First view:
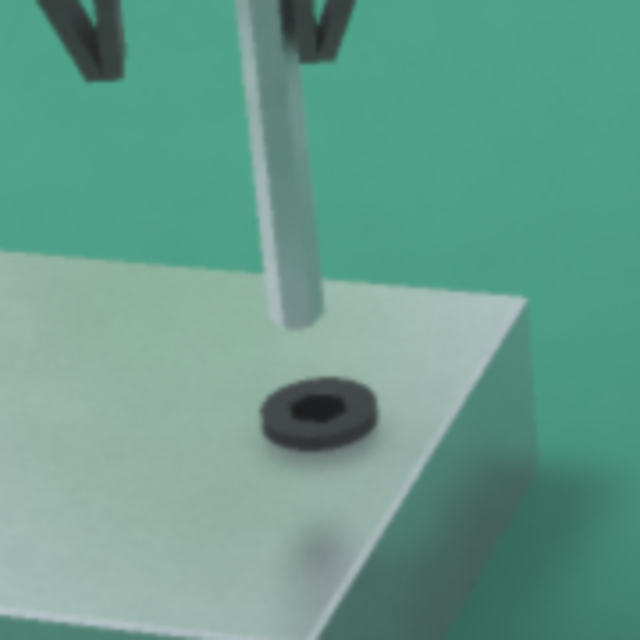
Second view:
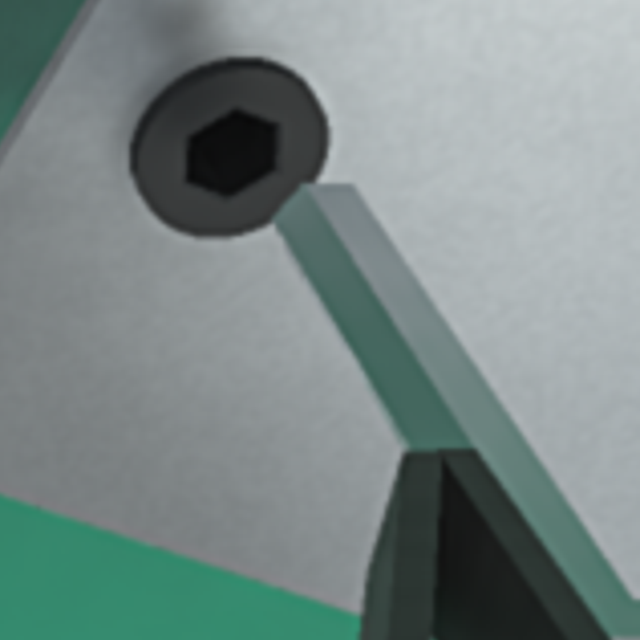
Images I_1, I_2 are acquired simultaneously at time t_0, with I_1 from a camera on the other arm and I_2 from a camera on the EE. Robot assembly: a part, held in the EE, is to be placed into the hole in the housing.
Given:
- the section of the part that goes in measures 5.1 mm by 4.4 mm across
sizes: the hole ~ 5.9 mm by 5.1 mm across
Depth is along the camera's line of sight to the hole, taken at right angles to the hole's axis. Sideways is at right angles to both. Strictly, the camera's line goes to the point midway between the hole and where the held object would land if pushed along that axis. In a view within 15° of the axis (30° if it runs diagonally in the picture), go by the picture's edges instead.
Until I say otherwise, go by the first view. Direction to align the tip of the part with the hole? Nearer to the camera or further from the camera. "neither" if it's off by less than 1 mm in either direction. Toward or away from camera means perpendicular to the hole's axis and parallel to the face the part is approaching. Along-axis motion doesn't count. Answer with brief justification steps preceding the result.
The first view: leading end at [297, 318], hole at [318, 406]
The second view: leading end at [317, 216], hole at [232, 156]
Let g be the gap along the axis, d the offset away from the first view's camera, and s the offset to the right in the first view
s ≈ -1.1 mm
In the first view it looks 8.2 mm out along the axis: 0.87 g + 0.49 d = 8.2
In the second view it looks 2.1 mm across the axis (right is positive): -0.57 d - 0.82 s = 2.1
Solving: g = 10.6 mm, d = -2.1 mm
Answer: further
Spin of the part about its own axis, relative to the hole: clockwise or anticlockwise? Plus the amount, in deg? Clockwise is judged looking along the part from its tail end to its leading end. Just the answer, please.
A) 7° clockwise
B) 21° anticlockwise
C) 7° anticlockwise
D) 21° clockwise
B
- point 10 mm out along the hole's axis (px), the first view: [309, 312]
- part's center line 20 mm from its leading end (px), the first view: [277, 120]
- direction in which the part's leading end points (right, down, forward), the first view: [0.05, 0.91, 0.41]
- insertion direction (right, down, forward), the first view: [0.05, 0.91, 0.41]
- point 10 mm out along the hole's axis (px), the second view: [286, 244]
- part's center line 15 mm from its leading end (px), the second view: [416, 371]
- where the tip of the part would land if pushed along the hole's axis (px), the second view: [258, 123]
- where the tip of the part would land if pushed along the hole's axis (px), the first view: [308, 418]
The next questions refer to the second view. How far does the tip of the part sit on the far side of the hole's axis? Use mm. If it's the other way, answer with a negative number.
-1.0
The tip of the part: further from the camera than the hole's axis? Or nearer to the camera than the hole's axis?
nearer
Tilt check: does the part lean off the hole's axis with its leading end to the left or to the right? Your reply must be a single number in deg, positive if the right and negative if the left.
0
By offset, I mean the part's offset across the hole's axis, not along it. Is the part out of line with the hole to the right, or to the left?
right
